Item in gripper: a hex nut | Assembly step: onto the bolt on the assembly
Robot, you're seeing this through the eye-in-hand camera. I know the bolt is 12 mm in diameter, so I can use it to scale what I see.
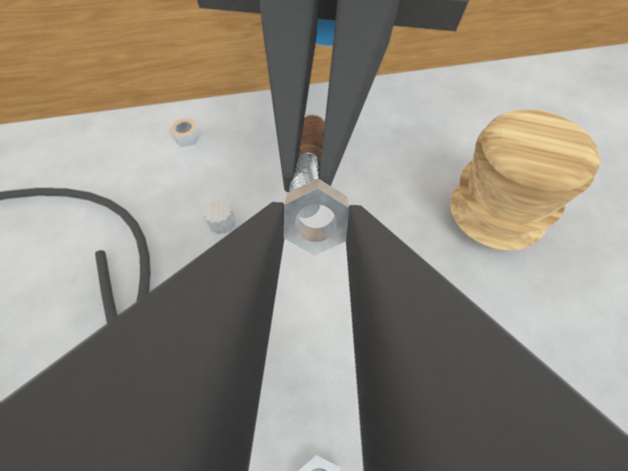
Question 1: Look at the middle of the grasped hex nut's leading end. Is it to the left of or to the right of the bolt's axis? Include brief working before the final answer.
Leading end at [316, 210], bolt at [304, 203]
Gap along the axis ≈ 5.8 mm
Pushed straight on, it lands at [316, 203]
Its miss has a component of 12.2 px to the right
Scale that way ≈ 2.93 px/mm
Offset = 12.2 / 2.93 = 4.2 mm
Answer: right

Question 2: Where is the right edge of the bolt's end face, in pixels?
[320, 204]

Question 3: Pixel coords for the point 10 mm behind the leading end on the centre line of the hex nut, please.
[315, 223]

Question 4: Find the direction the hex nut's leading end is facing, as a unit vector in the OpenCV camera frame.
[0.01, -0.44, 0.90]

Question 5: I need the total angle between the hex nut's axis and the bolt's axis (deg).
3°
